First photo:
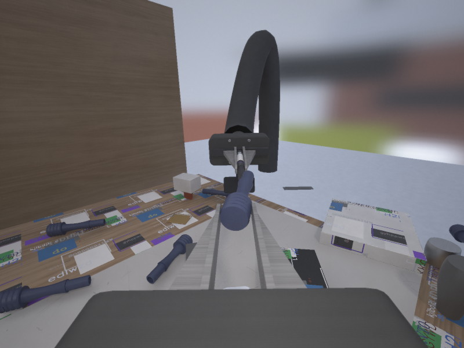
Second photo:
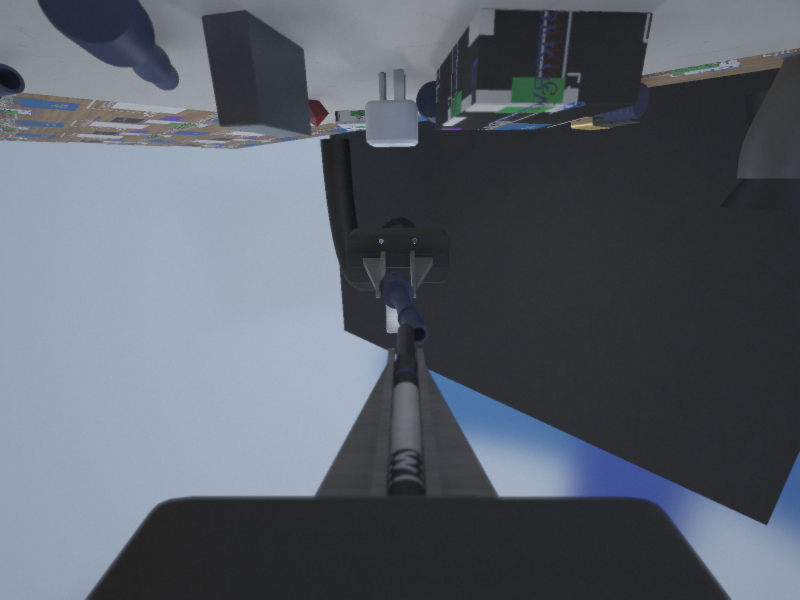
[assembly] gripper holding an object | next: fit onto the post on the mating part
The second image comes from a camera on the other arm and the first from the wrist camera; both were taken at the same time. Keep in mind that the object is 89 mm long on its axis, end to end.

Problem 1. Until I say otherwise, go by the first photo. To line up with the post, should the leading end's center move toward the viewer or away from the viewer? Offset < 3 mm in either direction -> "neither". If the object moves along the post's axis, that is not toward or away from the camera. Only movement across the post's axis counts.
Away

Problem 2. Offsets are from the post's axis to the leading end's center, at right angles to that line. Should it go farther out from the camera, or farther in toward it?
Farther out from the camera, 4.5 mm.

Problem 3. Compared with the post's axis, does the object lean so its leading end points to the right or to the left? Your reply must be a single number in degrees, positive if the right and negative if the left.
11

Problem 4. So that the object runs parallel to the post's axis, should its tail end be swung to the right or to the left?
Right
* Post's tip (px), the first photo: (241, 178)
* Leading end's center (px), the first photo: (248, 175)
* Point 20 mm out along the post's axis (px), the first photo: (242, 184)
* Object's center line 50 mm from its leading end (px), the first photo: (241, 195)
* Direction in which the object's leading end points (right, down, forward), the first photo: [0.19, -0.37, 0.91]
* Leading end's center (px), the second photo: (417, 334)
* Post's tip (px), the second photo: (405, 330)
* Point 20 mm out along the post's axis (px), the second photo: (405, 317)
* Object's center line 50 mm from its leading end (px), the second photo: (402, 303)
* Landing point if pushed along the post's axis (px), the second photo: (418, 339)
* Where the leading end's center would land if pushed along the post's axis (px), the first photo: (247, 173)
